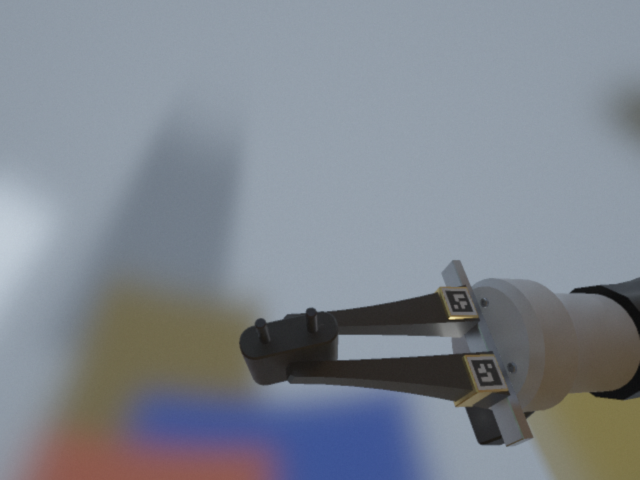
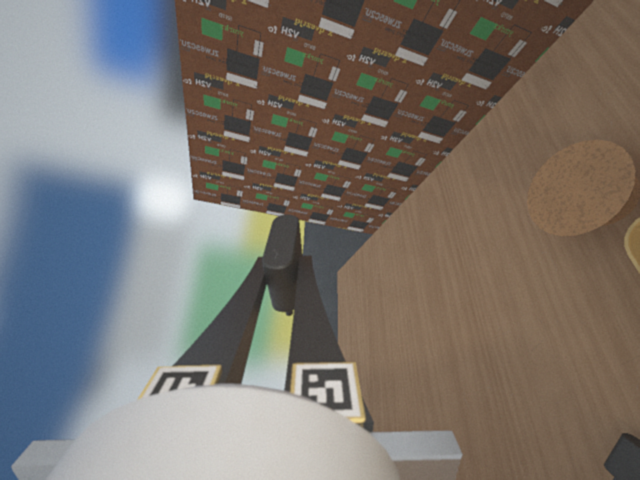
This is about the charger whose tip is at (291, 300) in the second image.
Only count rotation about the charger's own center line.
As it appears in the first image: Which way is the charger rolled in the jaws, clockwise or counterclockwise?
Counterclockwise
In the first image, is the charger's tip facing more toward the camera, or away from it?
Toward
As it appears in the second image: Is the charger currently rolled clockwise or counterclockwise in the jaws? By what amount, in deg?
Clockwise, 4 degrees
